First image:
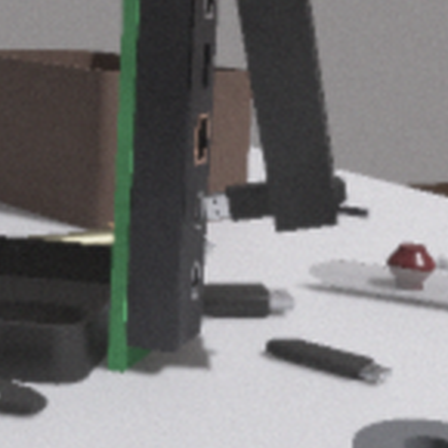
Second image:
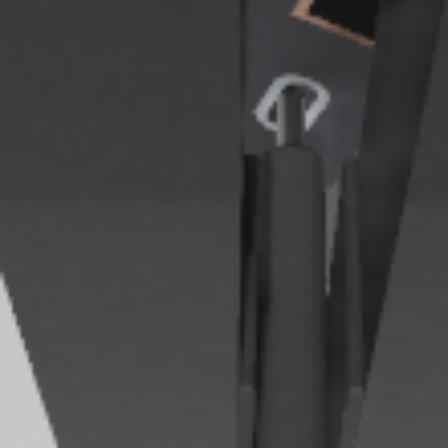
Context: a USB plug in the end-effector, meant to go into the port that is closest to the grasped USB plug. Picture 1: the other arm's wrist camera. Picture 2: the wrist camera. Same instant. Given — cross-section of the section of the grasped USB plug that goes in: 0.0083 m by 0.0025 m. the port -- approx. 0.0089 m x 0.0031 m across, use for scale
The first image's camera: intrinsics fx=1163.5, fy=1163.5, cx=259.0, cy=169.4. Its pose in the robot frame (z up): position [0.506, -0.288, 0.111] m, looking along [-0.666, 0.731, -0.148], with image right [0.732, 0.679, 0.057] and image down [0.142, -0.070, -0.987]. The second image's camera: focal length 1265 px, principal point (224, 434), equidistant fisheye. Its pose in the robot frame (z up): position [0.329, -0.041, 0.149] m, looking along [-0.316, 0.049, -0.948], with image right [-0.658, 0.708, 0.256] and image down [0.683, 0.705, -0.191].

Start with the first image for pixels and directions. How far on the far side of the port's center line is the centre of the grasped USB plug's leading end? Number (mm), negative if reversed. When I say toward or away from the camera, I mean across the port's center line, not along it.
0
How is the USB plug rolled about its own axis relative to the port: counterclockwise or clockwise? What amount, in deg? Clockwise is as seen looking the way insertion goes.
counterclockwise, 17 degrees
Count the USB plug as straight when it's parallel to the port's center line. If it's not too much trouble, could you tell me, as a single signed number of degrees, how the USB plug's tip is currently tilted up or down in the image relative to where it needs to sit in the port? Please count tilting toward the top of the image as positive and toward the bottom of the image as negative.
-13°
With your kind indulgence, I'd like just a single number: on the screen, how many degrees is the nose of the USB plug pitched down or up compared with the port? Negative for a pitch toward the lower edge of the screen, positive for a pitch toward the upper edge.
-13°
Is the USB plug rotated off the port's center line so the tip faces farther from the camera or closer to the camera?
closer
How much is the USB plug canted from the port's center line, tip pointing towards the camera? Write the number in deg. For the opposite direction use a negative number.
9
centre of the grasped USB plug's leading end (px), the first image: (205, 207)
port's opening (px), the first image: (198, 210)
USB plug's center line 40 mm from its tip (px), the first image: (341, 190)
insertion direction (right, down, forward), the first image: [-0.96, -0.10, 0.27]
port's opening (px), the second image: (291, 105)
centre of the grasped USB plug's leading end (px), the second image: (290, 117)
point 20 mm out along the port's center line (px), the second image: (232, 297)
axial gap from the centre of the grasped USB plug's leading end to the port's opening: 2 mm
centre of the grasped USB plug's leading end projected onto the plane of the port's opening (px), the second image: (295, 100)
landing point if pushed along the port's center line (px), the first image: (199, 206)
